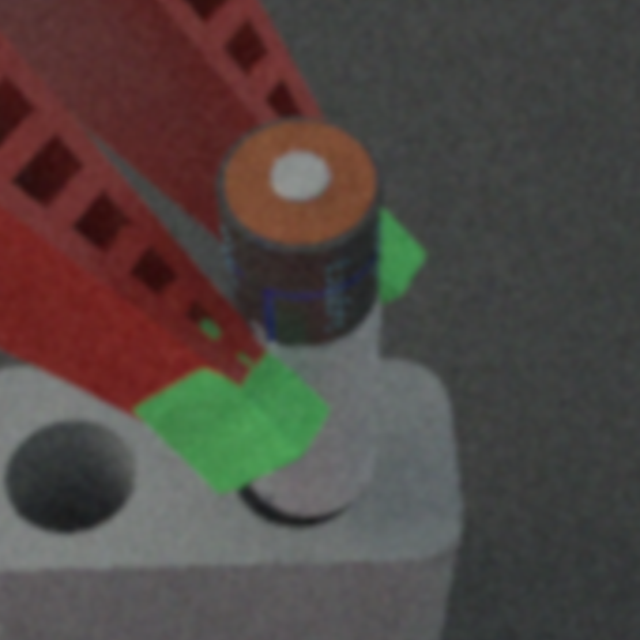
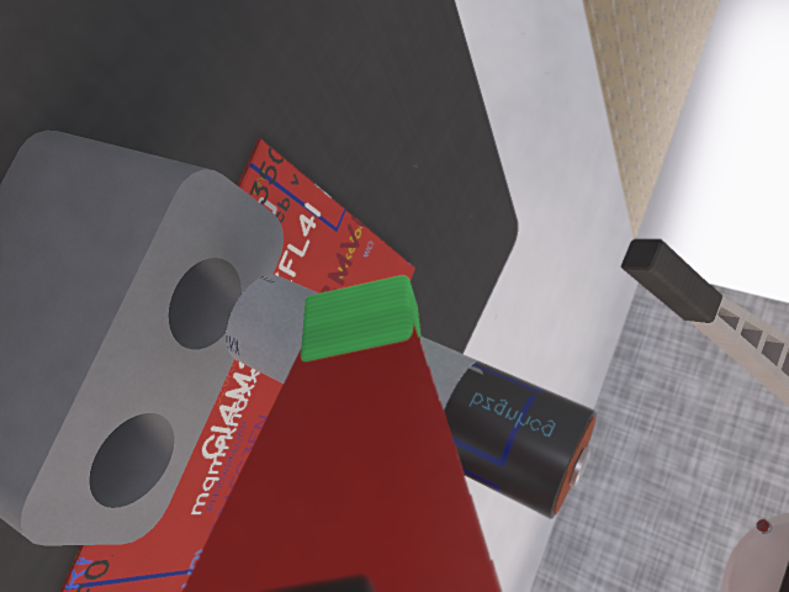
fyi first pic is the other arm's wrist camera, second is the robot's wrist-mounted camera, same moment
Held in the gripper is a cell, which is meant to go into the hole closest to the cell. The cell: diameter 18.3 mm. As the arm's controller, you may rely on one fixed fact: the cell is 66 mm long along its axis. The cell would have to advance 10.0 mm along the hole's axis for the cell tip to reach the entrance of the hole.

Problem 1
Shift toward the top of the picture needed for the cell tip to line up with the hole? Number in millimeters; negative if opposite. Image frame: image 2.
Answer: -1.1
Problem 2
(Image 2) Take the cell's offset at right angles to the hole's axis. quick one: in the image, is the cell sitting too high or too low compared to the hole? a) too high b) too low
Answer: a
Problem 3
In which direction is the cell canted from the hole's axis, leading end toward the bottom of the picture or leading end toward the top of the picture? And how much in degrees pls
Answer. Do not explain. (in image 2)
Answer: 3° up
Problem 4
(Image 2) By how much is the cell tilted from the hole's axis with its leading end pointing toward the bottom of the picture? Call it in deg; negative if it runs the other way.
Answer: -3
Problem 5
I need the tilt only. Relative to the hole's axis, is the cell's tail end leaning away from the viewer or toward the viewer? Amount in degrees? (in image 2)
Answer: 5° away
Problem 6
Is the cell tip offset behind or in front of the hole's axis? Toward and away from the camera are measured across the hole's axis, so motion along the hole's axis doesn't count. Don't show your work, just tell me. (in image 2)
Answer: Behind
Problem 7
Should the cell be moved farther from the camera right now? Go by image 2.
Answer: No
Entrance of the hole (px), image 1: [297, 470]
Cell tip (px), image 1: [309, 455]
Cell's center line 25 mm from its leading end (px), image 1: [306, 364]
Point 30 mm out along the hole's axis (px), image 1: [303, 348]
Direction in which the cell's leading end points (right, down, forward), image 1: [0.02, 0.62, 0.79]
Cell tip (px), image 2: [257, 317]
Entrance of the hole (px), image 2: [207, 304]
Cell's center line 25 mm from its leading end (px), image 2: [363, 366]
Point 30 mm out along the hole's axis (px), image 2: [326, 350]
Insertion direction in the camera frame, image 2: [-0.84, -0.27, 0.47]
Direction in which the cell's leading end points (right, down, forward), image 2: [-0.85, -0.34, 0.40]
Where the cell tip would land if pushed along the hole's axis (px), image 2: [221, 303]
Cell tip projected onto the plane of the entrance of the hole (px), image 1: [307, 493]
